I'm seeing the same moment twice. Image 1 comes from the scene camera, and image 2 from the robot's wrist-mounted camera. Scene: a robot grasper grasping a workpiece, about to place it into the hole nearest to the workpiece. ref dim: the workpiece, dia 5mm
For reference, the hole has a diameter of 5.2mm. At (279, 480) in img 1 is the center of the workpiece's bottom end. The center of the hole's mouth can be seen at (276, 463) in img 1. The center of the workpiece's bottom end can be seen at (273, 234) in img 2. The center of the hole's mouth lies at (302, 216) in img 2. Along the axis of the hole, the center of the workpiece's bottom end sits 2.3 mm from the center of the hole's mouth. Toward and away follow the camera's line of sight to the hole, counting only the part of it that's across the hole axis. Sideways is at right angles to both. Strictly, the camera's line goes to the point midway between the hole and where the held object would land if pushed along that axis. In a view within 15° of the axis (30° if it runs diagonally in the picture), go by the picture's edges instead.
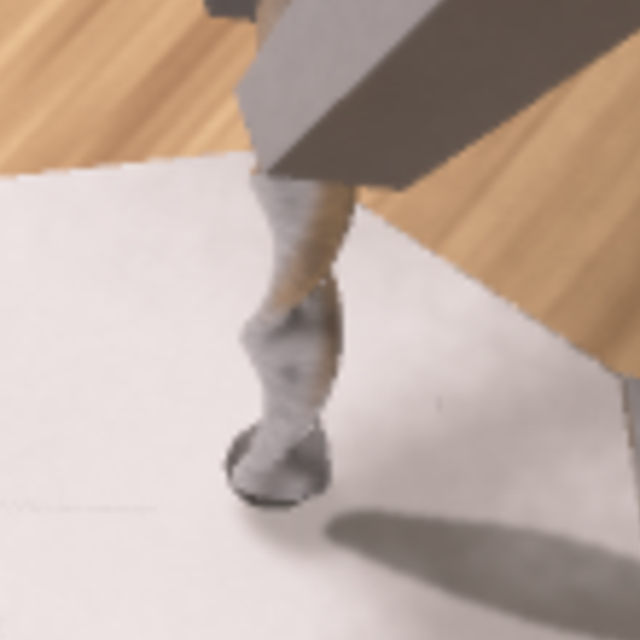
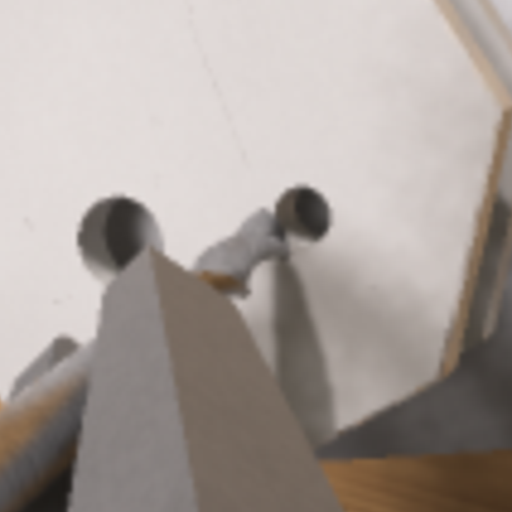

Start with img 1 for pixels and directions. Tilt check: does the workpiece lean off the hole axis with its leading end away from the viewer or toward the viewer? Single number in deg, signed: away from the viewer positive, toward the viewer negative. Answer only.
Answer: -2
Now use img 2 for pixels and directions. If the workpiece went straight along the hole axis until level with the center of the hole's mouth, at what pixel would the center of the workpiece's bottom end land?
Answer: (282, 230)
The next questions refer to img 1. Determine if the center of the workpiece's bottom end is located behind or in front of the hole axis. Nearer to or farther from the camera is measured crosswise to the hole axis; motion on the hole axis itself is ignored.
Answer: In front
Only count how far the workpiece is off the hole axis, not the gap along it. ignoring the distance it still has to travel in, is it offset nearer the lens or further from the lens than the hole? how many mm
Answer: nearer the lens, 2.3 mm
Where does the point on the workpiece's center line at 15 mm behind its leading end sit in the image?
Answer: (293, 308)
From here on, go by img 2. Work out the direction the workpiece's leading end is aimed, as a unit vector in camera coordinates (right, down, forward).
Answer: [0.36, -0.23, 0.91]
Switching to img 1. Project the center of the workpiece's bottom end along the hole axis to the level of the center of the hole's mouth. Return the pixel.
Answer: (282, 503)
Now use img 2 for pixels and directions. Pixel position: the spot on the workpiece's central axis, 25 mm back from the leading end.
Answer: (179, 314)
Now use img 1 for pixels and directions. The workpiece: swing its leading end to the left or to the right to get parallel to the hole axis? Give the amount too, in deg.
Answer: 6 deg right
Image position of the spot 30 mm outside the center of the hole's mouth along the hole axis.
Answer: (232, 126)
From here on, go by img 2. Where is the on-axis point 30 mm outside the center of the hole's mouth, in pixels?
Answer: (157, 277)
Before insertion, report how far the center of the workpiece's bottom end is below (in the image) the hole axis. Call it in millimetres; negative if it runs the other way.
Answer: 0.5
